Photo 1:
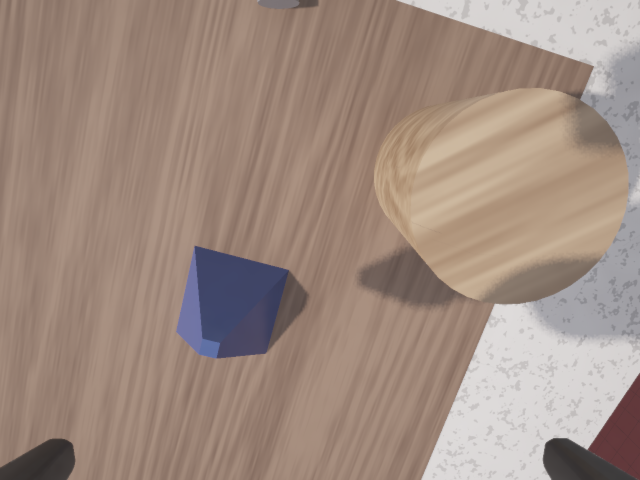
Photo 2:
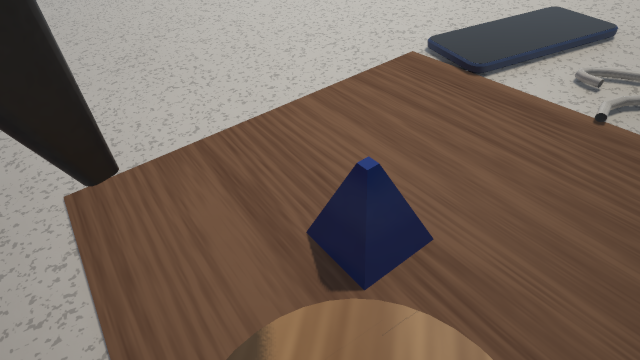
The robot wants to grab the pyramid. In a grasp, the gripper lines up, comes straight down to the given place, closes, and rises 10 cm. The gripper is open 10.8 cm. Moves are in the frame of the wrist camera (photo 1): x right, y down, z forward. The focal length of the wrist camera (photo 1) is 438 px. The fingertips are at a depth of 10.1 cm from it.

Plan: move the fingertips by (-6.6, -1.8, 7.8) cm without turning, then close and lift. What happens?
It's held firmly, and lifts cleanly.

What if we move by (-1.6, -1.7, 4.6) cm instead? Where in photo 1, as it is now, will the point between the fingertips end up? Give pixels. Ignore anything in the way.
(264, 335)

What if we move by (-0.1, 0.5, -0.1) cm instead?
(307, 475)

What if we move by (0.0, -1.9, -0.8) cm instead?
(310, 381)
